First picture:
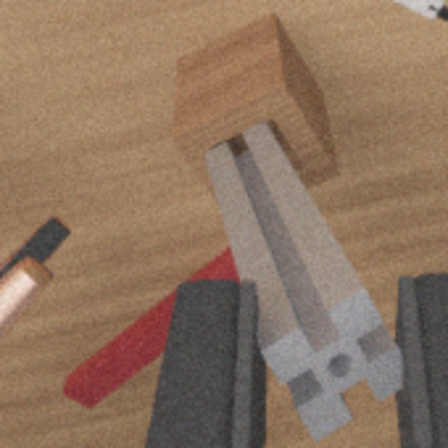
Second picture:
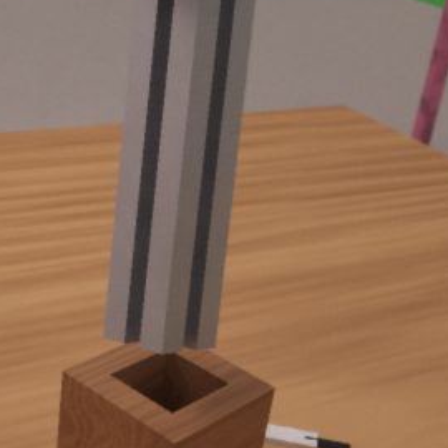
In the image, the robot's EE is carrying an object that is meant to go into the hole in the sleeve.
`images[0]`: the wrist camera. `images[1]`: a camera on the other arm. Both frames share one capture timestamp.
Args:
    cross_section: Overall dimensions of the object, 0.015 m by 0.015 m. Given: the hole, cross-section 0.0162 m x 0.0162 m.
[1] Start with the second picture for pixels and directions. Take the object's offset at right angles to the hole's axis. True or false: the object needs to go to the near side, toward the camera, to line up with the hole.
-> True
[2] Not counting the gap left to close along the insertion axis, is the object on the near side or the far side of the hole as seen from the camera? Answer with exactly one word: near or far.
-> far
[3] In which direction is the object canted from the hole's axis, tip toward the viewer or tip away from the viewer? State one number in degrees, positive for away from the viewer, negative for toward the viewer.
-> -19.6
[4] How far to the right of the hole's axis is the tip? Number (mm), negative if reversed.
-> -2.9
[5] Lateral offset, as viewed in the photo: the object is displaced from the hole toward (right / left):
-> Left
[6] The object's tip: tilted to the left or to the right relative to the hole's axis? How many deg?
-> Right, 1.7 degrees
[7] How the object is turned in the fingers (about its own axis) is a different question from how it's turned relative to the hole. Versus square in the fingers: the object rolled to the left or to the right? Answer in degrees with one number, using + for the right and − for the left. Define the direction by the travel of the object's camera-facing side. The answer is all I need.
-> 25.8
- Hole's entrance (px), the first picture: (257,157)
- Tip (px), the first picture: (250,165)
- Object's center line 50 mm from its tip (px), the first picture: (291,257)
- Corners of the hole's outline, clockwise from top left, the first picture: (209,147), (272,117), (304,167), (243,196)
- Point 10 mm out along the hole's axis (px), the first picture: (259,185)
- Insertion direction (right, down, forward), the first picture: [-0.10, -0.46, 0.88]
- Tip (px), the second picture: (159,342)
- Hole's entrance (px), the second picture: (169,379)
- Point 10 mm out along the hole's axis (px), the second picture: (176,333)
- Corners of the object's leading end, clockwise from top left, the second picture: (103,337), (157,332), (215,348), (161,354)
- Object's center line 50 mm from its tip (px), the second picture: (188,69)
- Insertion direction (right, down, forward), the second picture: [-0.11, 0.85, 0.51]
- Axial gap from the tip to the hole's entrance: 6.5 mm
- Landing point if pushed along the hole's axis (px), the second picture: (155,371)
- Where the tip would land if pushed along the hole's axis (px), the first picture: (249,147)
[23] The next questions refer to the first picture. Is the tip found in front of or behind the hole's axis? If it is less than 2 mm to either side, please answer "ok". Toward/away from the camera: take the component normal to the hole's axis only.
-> In front
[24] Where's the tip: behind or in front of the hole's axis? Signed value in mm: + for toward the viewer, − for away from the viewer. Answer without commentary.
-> 3.0
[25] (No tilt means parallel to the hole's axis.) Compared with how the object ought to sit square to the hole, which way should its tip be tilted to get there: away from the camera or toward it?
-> Toward it
